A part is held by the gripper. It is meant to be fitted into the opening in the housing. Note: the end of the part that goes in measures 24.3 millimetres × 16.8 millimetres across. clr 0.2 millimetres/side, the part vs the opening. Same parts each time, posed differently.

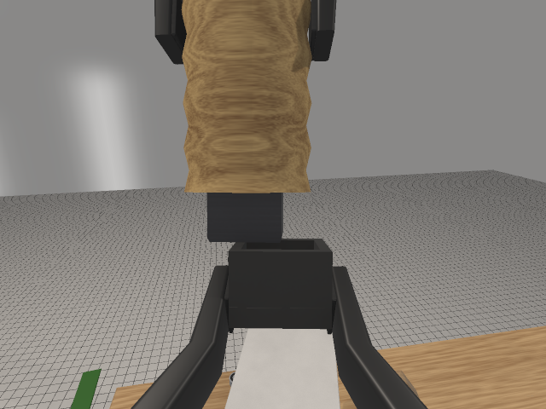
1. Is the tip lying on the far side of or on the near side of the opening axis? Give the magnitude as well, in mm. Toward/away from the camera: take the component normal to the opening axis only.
4.1 mm to the far side
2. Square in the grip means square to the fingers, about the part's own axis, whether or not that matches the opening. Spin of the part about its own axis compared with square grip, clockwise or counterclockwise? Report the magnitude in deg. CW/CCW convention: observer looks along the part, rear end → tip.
0 deg
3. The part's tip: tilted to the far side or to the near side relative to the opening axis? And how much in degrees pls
0 deg
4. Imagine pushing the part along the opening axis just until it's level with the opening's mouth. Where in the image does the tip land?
(247, 242)

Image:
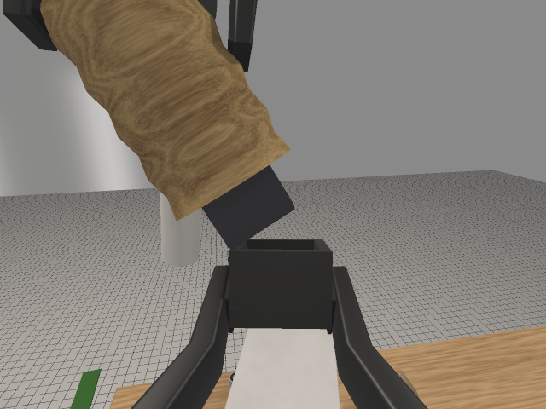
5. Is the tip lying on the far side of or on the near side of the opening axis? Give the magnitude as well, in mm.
0.7 mm to the near side
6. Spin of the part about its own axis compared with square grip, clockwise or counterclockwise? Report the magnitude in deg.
1 deg counterclockwise
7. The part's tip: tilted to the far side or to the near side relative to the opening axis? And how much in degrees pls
8 deg to the far side
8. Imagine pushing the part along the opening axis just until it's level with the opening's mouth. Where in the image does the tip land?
(260, 244)

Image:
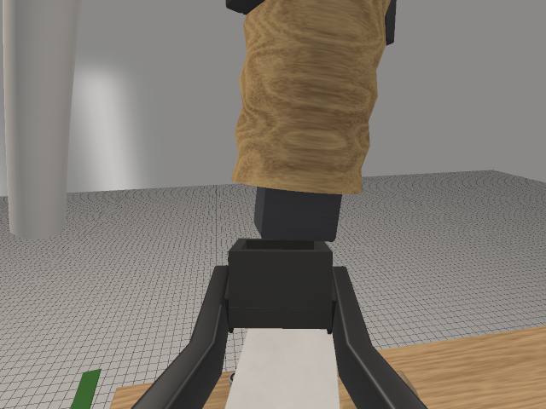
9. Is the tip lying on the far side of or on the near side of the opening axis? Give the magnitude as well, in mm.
0.4 mm to the near side
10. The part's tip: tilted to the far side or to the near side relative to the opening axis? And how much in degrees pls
7 deg to the far side
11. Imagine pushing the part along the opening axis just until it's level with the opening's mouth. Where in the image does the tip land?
(292, 244)

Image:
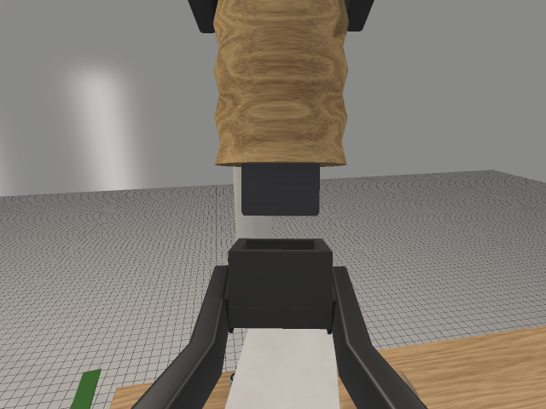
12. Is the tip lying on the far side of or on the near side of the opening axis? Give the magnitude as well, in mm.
0.0 mm
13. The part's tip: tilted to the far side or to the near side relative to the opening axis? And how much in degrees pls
0 deg
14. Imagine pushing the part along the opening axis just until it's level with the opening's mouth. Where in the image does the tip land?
(280, 244)
